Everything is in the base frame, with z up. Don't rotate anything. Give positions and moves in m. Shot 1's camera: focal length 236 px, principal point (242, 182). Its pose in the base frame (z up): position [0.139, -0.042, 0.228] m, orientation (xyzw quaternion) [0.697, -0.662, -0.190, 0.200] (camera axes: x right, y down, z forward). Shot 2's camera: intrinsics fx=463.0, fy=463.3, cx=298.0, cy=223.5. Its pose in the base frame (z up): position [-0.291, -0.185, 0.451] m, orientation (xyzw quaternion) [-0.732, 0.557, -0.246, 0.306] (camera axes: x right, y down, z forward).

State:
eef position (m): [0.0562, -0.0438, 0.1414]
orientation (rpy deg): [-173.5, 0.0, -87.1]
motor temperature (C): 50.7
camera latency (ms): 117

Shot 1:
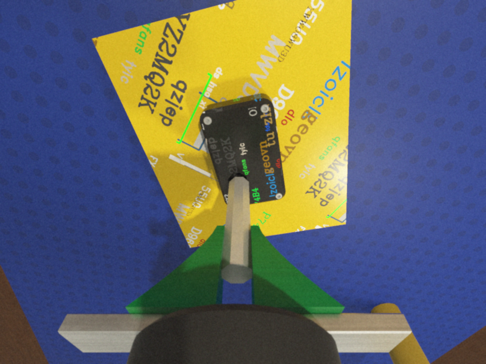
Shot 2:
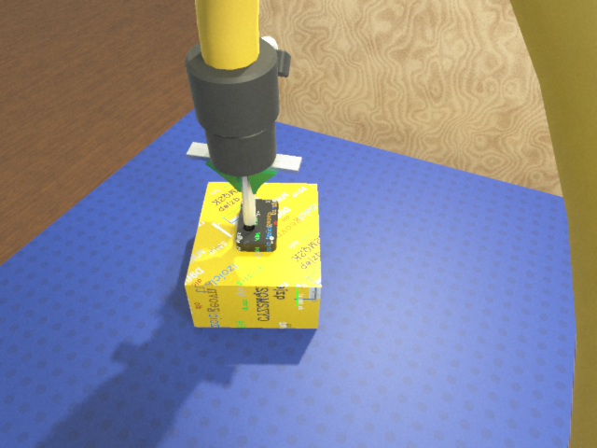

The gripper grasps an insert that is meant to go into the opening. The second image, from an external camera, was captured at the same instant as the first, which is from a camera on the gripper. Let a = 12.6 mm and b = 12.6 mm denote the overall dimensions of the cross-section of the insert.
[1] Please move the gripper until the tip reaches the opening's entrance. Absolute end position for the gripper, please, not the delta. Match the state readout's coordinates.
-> [0.0544, -0.0428, 0.1338]

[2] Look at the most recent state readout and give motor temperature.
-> 50.7 C
